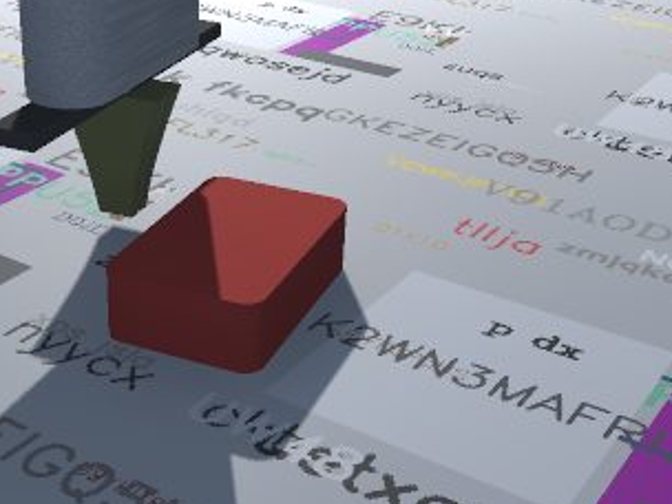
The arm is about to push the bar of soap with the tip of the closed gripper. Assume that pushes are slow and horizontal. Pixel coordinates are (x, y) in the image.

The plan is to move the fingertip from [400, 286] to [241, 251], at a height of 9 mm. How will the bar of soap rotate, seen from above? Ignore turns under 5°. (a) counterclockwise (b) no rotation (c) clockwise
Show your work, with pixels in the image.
In the image, it goes mostly left.
The center of mass is at [232, 266]. Projected to the push's height, it's at [232, 273].
The push's line passes above the center of mass.
Pushing left, above the center of mass, turns it counterclockwise.
Answer: a
